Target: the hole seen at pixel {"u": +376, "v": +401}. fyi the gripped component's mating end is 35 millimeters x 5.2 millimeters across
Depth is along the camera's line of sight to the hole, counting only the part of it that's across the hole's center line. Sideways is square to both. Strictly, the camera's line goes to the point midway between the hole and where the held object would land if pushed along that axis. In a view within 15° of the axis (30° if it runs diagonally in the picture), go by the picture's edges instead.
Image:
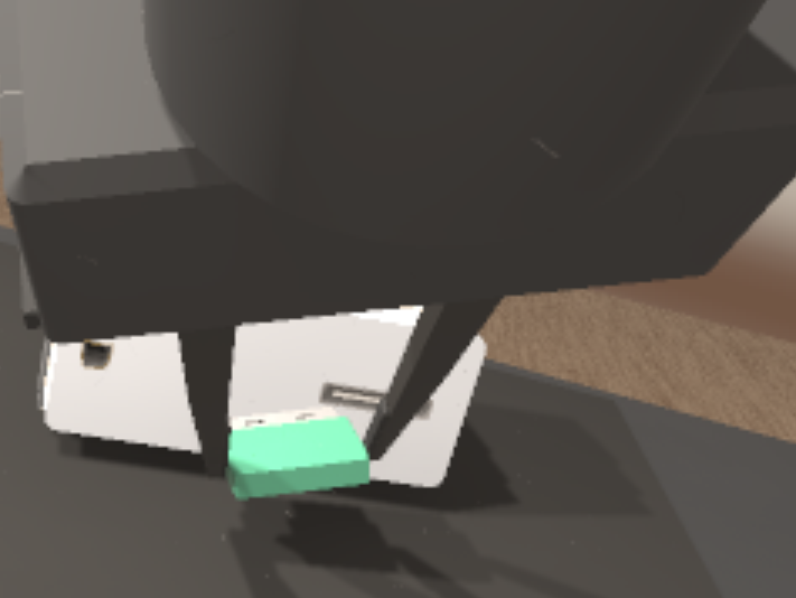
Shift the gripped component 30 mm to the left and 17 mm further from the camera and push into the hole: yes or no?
No. That move goes the wrong way. Twist the gripped component 17° clockwise, as seen from its rear end. Shift the gripped component 30 mm to the right and 17 mm further from the camera. Then slide it straight in.
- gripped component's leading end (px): [276, 420]
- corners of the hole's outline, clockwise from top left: [325, 384], [431, 401], [426, 417], [320, 400]
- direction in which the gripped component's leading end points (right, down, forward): [-0.08, -0.38, 0.92]
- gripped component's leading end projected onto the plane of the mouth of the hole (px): [269, 403]
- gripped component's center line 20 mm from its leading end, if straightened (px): [288, 448]
